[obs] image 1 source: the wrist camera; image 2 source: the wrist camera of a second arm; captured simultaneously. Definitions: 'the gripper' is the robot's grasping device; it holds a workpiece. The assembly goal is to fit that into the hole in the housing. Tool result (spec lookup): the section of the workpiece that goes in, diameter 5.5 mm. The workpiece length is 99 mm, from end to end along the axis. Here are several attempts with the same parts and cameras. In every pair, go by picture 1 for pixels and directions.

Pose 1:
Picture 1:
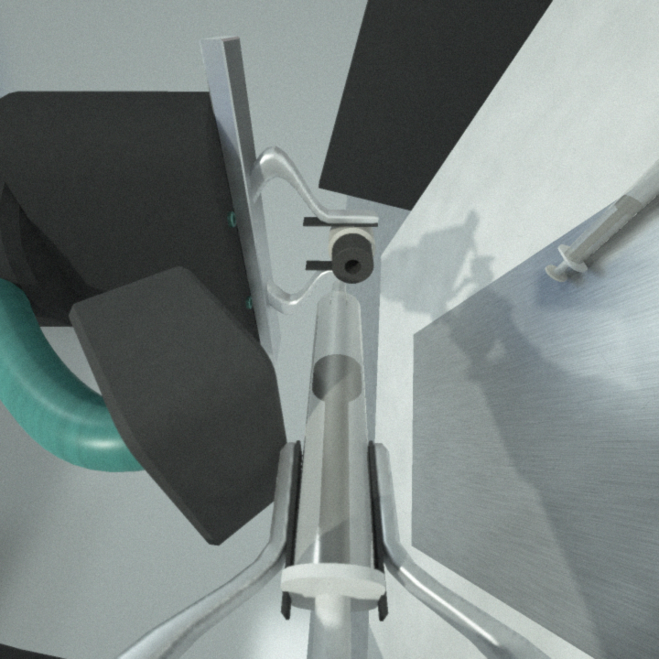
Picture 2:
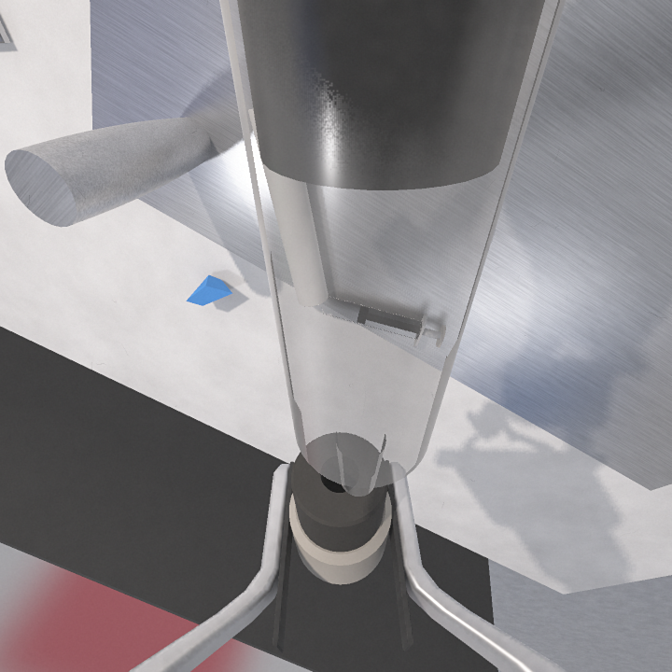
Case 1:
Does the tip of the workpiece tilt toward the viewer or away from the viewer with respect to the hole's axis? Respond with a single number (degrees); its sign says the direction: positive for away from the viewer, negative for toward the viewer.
0
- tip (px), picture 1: (338, 285)
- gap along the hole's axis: 0.0081 m

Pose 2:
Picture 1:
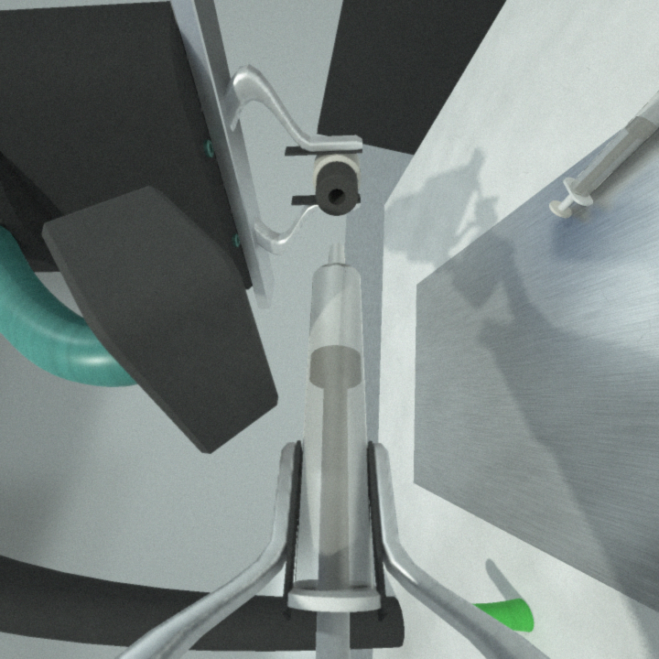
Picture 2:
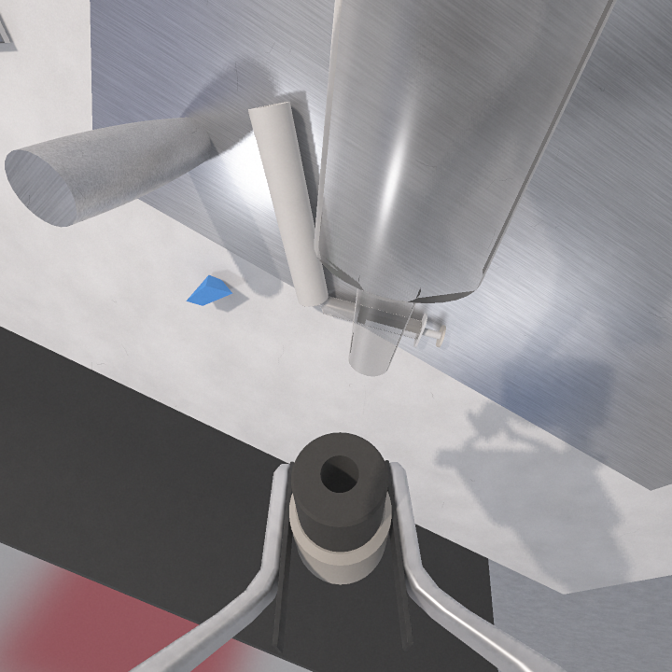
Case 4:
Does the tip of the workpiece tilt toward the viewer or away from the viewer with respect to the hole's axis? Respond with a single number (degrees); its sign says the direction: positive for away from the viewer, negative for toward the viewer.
-8
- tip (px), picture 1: (336, 247)
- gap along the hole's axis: 0.0246 m
